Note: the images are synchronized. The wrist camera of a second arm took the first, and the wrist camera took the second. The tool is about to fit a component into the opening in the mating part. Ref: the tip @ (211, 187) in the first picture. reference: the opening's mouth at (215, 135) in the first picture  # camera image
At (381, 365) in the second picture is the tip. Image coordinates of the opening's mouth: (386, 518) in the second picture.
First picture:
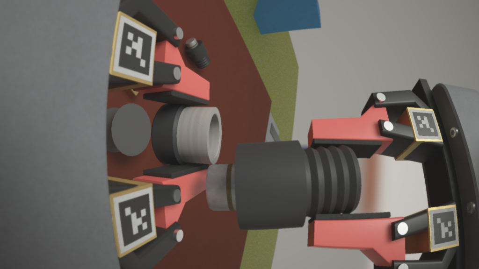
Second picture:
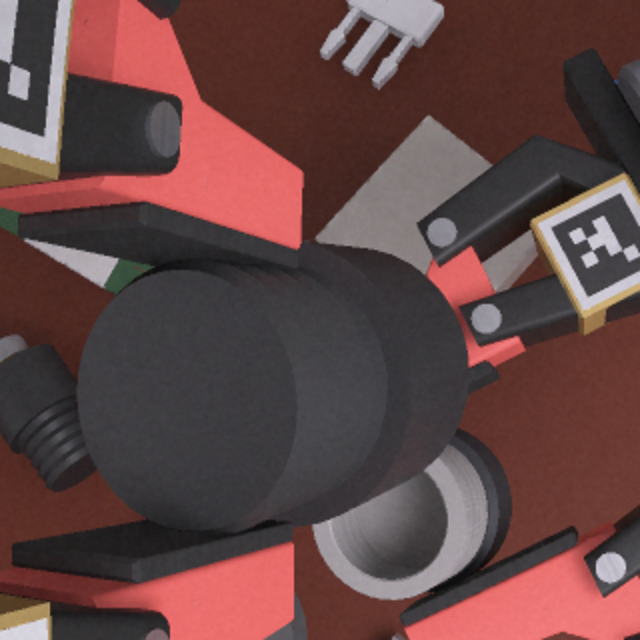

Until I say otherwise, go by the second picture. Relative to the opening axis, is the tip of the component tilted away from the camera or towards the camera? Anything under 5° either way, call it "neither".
neither
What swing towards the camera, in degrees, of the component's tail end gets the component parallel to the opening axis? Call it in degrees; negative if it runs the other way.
1
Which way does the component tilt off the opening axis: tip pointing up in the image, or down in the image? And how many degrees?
6° up
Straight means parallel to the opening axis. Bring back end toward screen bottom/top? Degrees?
Toward screen top, 6°
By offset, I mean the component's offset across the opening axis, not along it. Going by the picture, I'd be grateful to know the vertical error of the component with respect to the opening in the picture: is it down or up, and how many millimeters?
Up, 22.6 mm
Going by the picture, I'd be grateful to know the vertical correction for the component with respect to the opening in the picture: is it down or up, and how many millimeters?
Down, 22.6 mm
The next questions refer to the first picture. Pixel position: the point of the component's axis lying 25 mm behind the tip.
(275, 185)
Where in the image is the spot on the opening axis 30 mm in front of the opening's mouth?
(286, 137)
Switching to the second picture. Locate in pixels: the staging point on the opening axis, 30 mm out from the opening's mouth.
(299, 545)
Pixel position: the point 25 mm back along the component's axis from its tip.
(308, 378)
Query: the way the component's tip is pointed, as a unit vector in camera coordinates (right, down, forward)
[0.32, -0.11, 0.94]
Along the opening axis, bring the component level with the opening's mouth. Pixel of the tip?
(384, 365)
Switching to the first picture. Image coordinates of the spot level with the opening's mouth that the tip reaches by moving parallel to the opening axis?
(207, 187)
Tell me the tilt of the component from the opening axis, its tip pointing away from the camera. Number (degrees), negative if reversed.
-2
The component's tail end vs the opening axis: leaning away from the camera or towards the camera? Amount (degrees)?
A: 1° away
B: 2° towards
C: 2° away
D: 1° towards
C
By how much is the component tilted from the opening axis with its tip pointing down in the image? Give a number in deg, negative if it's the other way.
5
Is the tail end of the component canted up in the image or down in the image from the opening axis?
Up
